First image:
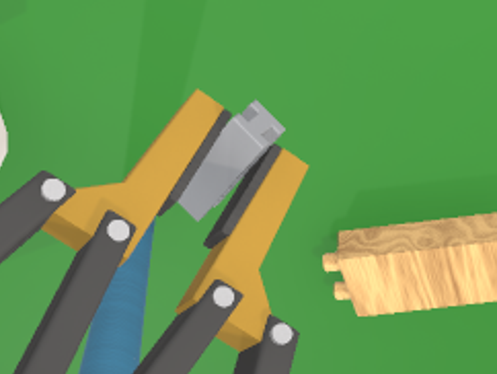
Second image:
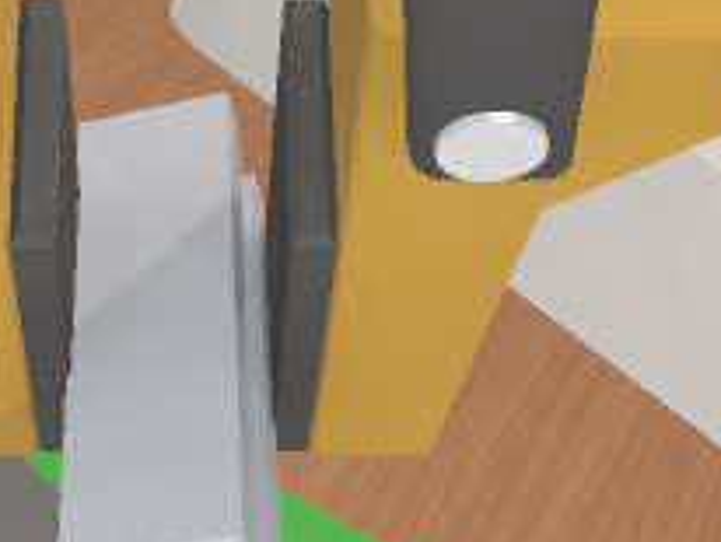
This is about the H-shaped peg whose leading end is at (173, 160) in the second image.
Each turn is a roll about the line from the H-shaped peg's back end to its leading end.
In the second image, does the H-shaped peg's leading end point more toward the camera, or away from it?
Away

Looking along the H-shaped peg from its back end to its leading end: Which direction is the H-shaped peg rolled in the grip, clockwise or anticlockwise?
Anticlockwise

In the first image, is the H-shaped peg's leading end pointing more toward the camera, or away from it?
Toward
